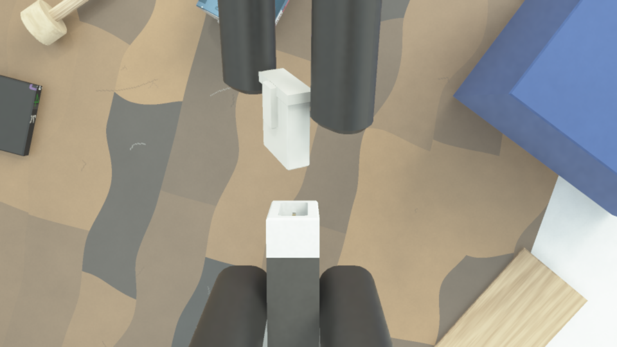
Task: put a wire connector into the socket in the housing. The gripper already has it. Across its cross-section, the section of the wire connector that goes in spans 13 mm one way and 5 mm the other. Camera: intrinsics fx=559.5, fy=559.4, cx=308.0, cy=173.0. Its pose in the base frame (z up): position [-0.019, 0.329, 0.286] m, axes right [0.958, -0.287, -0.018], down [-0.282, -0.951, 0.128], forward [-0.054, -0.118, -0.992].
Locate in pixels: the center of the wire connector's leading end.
[285, 155]
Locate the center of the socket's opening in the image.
[293, 208]
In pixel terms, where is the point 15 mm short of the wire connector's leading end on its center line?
[285, 87]
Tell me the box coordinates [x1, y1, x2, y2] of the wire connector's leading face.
[263, 140, 310, 171]
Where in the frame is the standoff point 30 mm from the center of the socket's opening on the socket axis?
[293, 56]
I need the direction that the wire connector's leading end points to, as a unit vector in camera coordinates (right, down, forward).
[-0.01, 0.87, 0.49]
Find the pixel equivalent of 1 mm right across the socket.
5.0
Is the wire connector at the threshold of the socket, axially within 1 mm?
No
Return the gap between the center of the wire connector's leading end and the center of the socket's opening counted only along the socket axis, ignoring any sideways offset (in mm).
10.1 mm
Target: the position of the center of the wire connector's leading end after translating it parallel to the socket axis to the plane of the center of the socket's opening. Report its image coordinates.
[286, 202]
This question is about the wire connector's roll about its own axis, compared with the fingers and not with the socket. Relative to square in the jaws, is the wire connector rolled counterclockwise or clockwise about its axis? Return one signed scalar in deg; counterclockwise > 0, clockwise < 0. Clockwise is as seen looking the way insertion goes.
-19
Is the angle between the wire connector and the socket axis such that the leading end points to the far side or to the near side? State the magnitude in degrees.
Far side, 21°
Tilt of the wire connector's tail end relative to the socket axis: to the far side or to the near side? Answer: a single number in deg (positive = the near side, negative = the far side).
21
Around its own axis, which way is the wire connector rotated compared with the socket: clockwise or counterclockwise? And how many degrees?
Counterclockwise, 26°
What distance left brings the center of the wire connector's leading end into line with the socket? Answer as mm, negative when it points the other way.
-1.6
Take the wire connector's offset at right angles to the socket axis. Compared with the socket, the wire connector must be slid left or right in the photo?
Right
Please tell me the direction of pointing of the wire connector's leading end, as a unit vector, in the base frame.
[-0.29, -0.88, -0.37]
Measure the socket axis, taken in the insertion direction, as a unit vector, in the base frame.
[-0.29, -0.96, -0.01]
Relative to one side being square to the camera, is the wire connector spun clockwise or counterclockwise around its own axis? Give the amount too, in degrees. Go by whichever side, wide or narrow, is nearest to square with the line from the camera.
Counterclockwise, 24°
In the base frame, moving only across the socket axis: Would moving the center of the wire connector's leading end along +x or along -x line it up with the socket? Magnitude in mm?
+x, 1.8 mm
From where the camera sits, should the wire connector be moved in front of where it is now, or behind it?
in front
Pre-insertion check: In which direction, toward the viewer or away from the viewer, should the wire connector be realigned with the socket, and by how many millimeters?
Toward the viewer, 6.1 mm
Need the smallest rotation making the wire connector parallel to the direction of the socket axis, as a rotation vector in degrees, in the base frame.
[-20, 6, 1]
